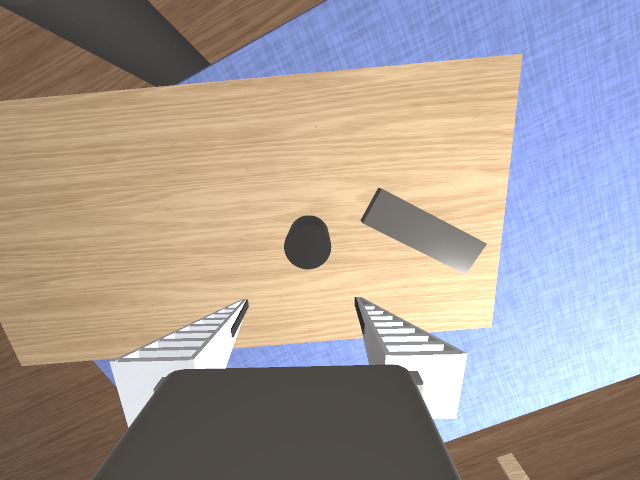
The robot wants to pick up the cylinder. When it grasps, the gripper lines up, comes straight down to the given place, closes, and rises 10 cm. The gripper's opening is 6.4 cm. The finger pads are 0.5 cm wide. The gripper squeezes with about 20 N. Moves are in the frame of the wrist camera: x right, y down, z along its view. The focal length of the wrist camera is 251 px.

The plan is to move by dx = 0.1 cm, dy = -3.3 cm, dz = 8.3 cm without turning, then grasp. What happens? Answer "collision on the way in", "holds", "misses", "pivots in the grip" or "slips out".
holds

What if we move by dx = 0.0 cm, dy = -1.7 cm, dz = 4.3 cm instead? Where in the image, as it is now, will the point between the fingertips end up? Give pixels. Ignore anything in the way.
(305, 266)

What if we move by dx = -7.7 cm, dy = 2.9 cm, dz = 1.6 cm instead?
(188, 339)
